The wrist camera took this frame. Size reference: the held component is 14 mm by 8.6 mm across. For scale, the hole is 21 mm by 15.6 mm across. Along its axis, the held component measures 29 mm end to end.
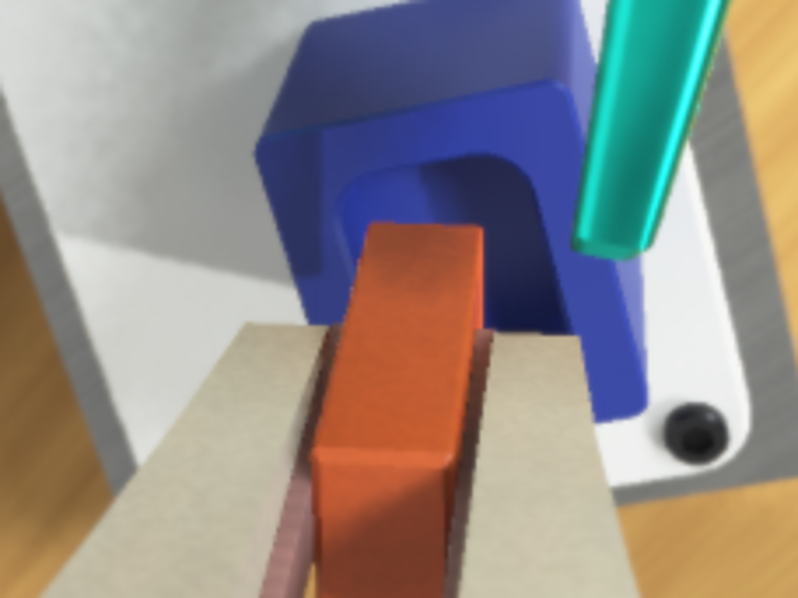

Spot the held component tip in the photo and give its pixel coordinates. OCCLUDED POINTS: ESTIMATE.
(426, 302)

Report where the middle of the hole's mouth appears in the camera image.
(454, 282)

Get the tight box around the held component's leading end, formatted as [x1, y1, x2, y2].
[376, 225, 476, 378]

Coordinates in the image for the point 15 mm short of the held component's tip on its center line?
(406, 420)

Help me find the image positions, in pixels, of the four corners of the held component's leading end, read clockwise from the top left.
(376, 225), (476, 228), (475, 378), (379, 373)

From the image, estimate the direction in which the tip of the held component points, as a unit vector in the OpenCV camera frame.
[0.09, -0.33, 0.94]

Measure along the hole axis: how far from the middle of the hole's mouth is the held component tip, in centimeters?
0.96 cm

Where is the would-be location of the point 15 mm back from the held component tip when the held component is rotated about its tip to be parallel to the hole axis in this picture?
(406, 420)

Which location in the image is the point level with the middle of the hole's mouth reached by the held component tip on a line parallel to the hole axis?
(437, 239)

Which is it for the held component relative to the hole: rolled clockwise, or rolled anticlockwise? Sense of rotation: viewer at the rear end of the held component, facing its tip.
clockwise

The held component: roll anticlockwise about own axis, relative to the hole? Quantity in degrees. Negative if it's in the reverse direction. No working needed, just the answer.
-14

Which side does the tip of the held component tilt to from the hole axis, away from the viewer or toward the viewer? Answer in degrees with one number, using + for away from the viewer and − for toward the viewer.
0

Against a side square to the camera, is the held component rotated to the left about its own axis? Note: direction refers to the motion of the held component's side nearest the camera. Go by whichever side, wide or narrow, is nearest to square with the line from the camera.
yes

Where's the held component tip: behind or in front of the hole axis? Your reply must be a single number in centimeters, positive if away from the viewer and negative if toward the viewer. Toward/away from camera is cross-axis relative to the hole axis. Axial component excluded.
-0.36

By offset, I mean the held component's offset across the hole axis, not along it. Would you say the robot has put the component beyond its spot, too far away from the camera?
No
